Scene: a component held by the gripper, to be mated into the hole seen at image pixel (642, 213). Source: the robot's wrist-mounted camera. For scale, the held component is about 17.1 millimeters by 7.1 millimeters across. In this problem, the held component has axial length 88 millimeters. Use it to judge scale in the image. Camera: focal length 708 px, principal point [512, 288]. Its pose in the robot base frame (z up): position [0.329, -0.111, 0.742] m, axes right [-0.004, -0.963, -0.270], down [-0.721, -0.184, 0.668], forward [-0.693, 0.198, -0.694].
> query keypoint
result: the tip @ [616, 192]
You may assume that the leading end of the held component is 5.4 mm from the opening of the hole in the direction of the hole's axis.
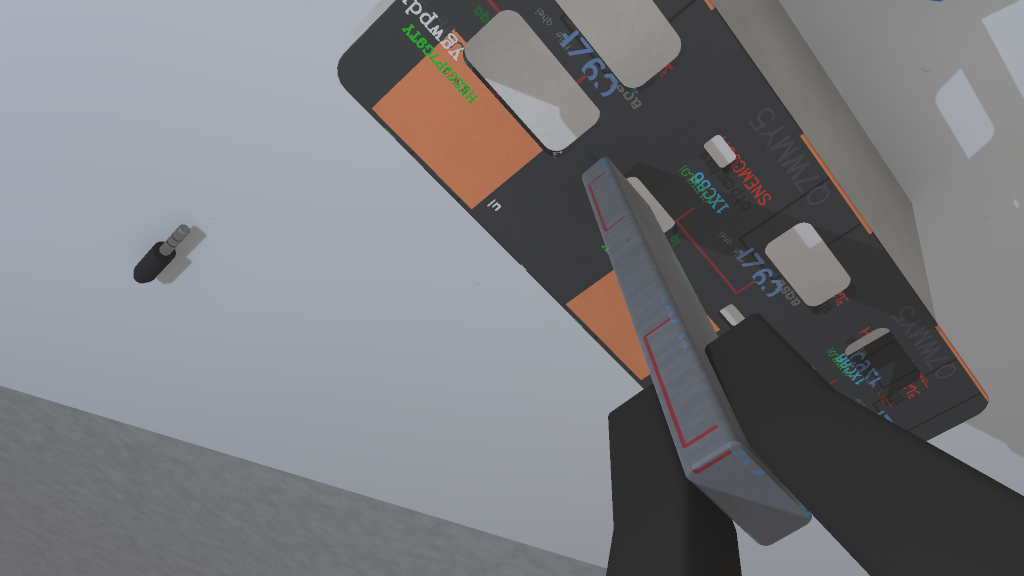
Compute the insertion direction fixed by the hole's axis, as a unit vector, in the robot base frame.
[-0.23, 0.24, -0.94]
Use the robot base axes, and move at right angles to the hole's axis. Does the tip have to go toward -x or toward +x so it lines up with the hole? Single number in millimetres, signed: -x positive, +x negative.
7.3
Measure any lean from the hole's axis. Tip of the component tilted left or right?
Left
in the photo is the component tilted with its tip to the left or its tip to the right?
left
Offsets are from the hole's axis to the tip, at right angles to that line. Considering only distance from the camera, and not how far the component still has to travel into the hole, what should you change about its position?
Move it farther from the camera
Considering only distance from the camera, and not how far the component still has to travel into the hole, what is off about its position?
It is too close to the camera
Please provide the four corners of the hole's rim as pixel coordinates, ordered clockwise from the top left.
[602, 196], [633, 173], [682, 230], [651, 251]
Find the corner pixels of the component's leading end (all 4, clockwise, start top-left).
[579, 175], [605, 154], [652, 208], [626, 228]
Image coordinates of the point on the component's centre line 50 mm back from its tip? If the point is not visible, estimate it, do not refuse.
[670, 315]
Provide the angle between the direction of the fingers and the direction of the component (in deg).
7°
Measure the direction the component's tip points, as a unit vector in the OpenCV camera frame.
[-0.04, -0.50, 0.86]
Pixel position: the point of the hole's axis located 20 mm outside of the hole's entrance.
[656, 254]
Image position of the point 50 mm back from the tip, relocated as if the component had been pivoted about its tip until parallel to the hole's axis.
[649, 317]
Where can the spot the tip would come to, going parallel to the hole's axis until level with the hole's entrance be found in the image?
[613, 183]
